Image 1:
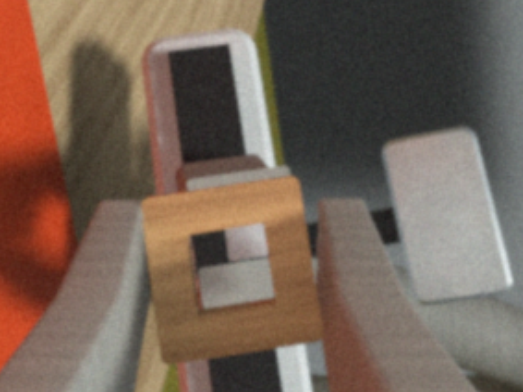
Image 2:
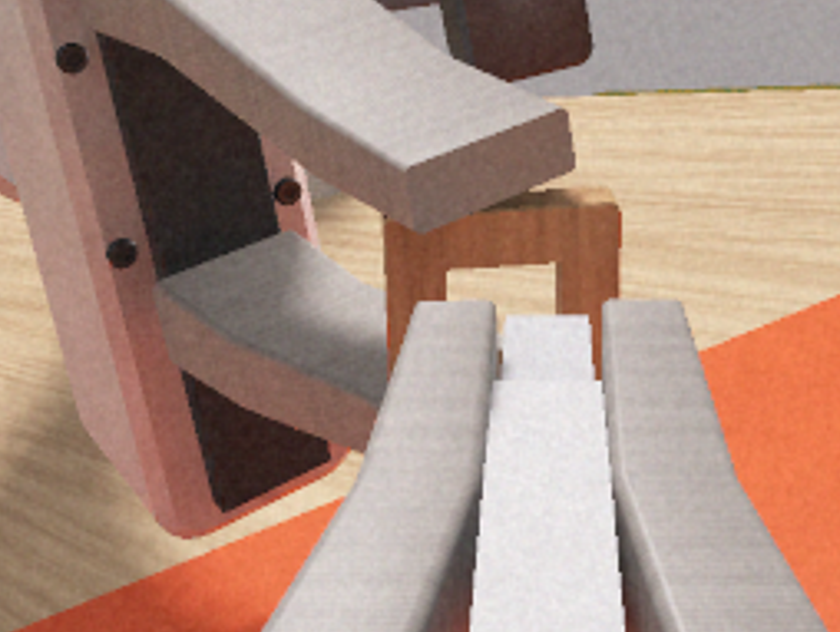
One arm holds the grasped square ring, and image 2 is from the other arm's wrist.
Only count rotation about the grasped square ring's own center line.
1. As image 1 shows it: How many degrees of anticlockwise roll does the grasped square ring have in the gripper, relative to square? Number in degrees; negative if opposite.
8
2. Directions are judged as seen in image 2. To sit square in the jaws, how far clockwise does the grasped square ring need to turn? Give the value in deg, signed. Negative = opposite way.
-8
